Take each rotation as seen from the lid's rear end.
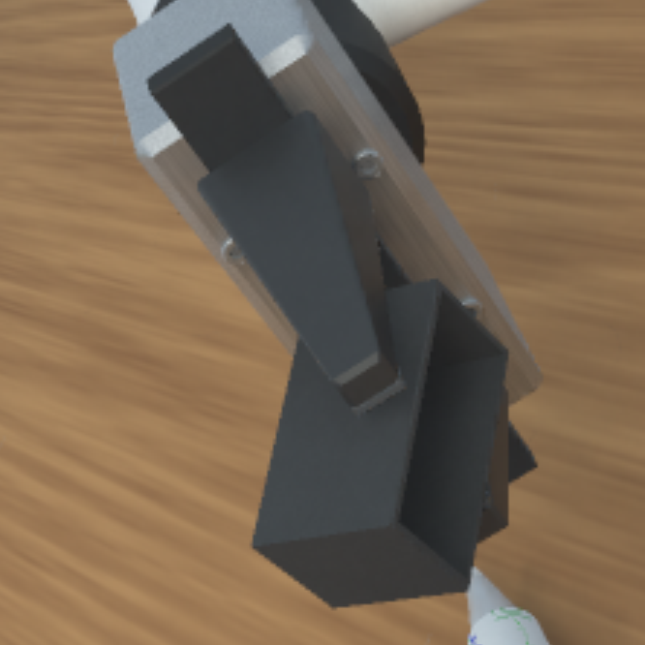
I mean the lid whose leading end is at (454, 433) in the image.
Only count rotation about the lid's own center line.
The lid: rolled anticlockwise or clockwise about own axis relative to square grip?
Clockwise

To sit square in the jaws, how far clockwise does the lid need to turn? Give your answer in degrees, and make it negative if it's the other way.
-11.9
